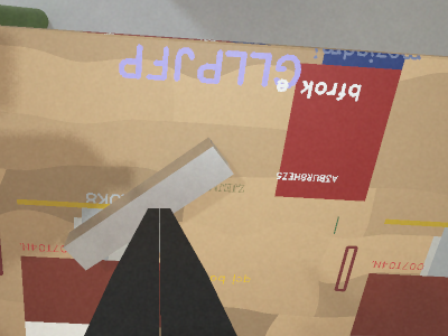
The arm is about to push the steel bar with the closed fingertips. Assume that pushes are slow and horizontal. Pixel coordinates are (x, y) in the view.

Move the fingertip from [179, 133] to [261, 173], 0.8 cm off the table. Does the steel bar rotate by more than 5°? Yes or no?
Yes
